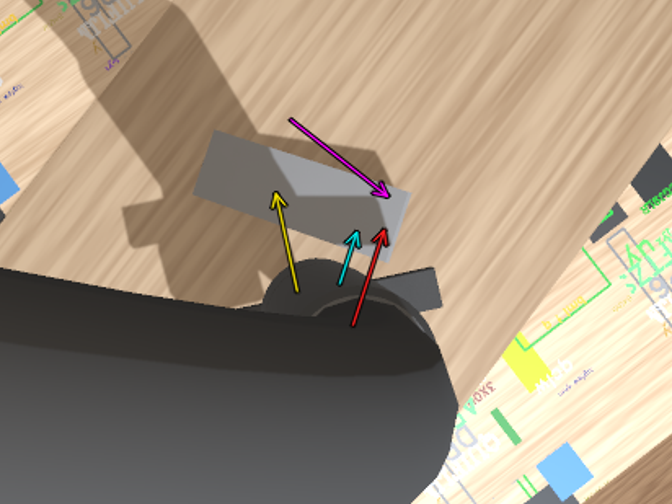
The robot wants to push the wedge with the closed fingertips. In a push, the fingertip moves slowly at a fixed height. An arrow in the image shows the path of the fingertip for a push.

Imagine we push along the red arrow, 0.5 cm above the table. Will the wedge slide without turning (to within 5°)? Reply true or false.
false
